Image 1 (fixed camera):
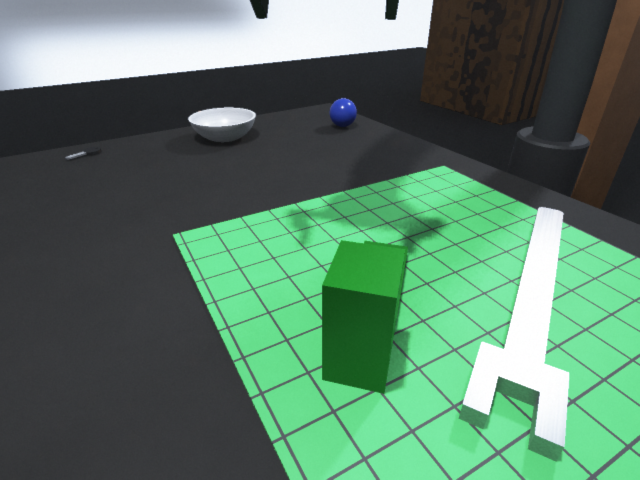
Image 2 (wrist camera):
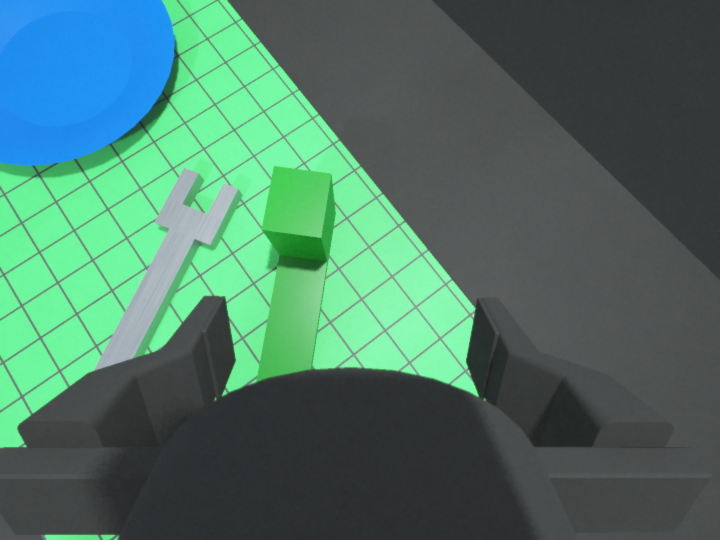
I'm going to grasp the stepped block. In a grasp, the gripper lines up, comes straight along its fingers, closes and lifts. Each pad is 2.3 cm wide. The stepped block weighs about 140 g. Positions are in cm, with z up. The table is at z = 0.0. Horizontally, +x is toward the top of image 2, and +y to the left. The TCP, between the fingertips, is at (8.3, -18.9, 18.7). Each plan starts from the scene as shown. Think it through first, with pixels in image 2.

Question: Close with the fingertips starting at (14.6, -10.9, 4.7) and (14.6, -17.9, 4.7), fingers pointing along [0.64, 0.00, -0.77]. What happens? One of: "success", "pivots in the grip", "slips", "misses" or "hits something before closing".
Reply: Open fingertips: (232, 247) and (337, 248)
Their height above the table: 4.7 cm
Way in: clear.
The fingers overlap it by 1.2 cm from their tips.
Width at the pads: 3.8 cm
Once gripped, the pads press on it about 5° from head-on.
Weight: about 140 g
Center of mass: (301, 246)
The pads can hold that.
Answer: success

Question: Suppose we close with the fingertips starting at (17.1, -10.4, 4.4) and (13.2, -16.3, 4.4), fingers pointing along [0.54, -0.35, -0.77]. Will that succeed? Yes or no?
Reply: Open fingertips: (228, 214) and (312, 269)
Their height above the table: 4.4 cm
Way in: clear.
The fingers overlap it by 1.2 cm from their tips.
They meet a corner or a slope.
That's too steep for friction to hold.
Answer: No

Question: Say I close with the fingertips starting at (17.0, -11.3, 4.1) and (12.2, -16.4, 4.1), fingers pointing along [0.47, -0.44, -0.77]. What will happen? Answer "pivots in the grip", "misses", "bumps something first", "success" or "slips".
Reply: Open fingertips: (242, 216) and (313, 284)
Their height above the table: 4.1 cm
Way in: clear.
The fingers overlap it by 1.2 cm from their tips.
They meet a corner or a slope.
That's too steep for friction to hold.
Answer: slips
